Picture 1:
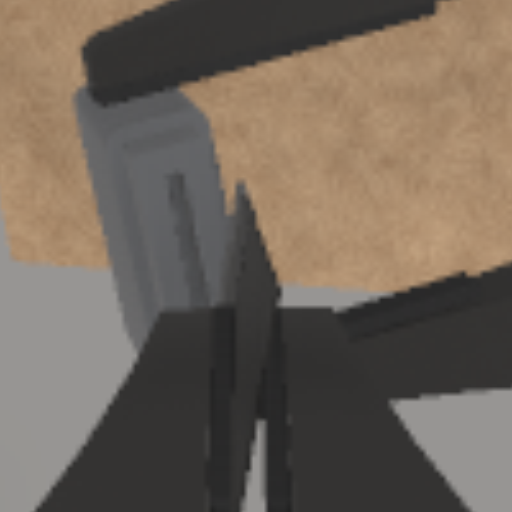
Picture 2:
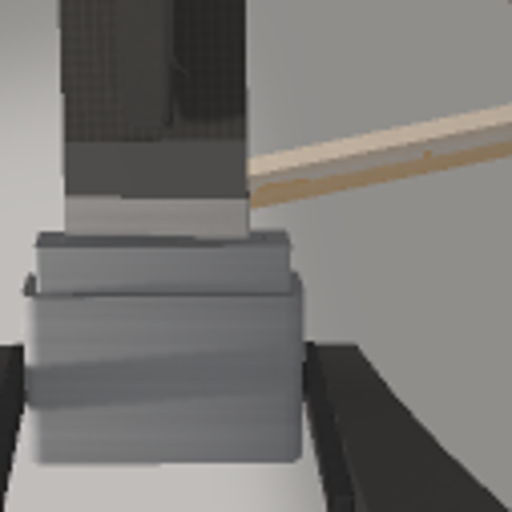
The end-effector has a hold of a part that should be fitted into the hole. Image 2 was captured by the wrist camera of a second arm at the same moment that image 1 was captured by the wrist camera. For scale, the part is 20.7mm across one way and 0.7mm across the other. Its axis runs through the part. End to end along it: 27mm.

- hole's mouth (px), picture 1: (198, 279)
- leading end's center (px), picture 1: (223, 283)
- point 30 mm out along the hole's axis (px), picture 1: (285, 398)
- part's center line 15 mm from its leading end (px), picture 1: (241, 347)
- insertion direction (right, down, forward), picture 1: [-0.23, -0.28, 0.93]
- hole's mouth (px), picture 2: (162, 238)
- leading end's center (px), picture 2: (155, 235)
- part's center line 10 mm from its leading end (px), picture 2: (153, 141)
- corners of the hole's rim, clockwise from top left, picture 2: (64, 237), (261, 235), (262, 239), (63, 241)
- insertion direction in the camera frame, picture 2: [0.01, 0.96, 0.27]
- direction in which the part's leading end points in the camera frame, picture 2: [0.02, 0.99, 0.12]
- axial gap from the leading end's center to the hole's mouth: 1 mm
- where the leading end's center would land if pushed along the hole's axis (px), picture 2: (155, 243)
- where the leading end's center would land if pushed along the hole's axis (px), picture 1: (221, 281)
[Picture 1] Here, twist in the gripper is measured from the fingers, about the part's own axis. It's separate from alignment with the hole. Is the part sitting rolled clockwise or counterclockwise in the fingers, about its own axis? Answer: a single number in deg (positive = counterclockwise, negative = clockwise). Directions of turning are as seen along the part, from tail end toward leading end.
-10
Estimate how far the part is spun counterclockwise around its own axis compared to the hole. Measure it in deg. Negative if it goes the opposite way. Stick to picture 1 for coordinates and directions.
-20
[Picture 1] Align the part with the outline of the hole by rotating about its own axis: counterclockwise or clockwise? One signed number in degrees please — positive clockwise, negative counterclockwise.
-20
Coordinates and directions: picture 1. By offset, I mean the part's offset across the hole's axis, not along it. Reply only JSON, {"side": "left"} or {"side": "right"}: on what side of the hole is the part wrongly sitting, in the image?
{"side": "right"}
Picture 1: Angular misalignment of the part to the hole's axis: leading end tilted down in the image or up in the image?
up
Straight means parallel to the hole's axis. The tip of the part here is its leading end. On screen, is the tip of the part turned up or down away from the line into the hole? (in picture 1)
up
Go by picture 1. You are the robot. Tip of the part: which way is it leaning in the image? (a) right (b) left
a
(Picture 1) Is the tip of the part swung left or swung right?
It's swung right.
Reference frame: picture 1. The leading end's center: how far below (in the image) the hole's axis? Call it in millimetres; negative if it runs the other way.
0
